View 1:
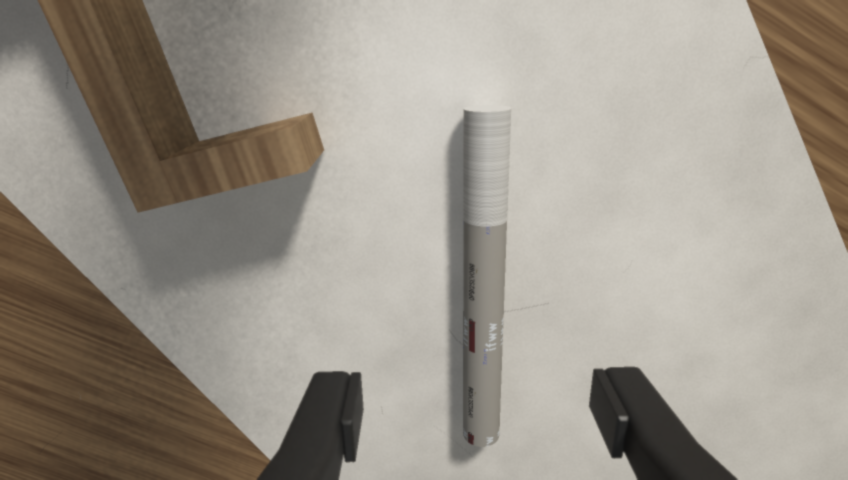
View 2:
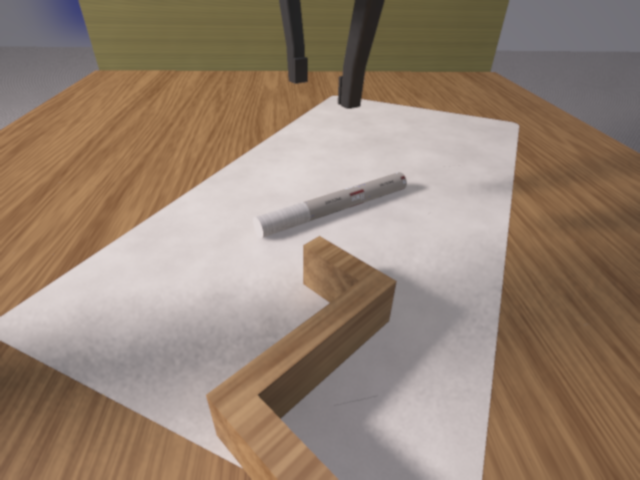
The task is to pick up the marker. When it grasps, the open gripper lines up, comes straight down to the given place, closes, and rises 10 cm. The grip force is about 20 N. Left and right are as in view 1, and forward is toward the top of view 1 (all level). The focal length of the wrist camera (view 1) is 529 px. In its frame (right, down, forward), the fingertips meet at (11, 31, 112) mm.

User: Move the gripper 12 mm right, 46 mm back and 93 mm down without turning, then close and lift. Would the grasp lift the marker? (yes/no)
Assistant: yes
